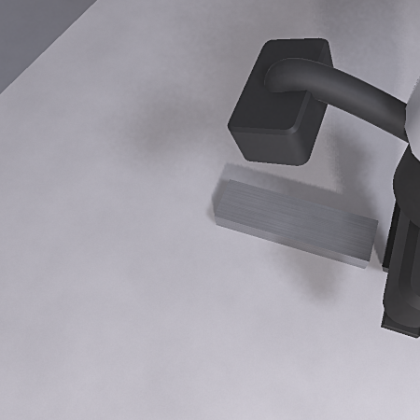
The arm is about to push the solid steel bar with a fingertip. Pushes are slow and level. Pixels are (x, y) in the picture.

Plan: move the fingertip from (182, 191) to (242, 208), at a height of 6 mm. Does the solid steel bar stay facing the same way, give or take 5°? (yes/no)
yes
